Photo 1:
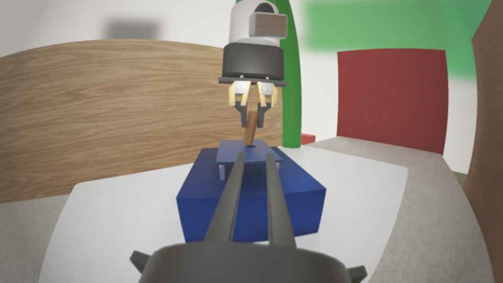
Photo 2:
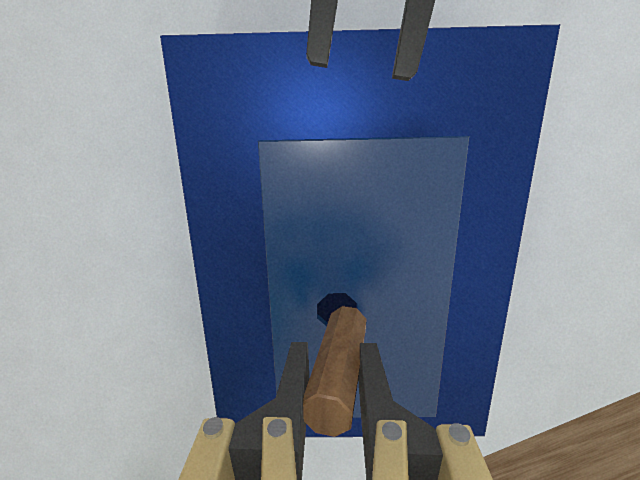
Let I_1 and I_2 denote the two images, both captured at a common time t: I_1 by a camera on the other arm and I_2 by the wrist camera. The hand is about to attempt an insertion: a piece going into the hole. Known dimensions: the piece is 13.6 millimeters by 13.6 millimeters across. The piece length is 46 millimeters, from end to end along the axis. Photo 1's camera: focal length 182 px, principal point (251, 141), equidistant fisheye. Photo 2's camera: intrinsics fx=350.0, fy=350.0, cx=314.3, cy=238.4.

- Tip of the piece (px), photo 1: (247, 144)
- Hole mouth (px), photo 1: (250, 146)
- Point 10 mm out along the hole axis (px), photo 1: (250, 139)
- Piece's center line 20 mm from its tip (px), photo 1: (250, 129)
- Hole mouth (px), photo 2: (337, 311)
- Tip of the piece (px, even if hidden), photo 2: (348, 322)
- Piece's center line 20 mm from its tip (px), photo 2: (340, 355)
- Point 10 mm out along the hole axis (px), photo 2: (338, 325)
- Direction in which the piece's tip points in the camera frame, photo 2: [0.22, -0.33, 0.92]
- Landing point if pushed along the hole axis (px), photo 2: (347, 318)
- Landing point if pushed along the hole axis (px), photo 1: (247, 146)
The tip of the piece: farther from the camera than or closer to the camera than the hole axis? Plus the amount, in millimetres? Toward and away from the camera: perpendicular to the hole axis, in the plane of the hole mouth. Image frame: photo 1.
3 mm farther
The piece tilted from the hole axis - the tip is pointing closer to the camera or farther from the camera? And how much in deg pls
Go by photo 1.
2° closer
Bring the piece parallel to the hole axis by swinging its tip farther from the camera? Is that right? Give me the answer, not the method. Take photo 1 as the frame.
Yes
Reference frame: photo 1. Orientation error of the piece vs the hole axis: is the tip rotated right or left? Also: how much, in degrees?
12° left
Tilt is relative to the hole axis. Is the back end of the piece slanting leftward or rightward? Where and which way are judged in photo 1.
It slants rightward.
